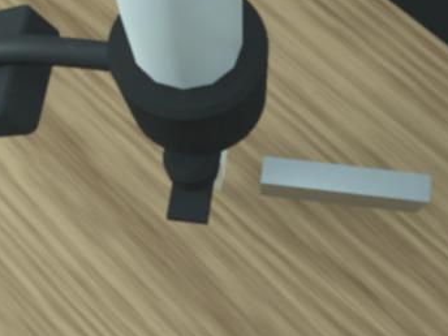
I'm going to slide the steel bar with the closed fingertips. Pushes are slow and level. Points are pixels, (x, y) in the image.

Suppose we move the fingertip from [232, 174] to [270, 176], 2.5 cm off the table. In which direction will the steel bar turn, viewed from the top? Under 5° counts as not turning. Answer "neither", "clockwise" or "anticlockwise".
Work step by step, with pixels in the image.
In the image, it goes mostly right.
The center of mass is at [342, 185]. Projected to the push's height, it's at [344, 181].
The push's line passes through the center of mass.
Pushing right, through the center of mass, slides it with almost no turn.
Answer: neither
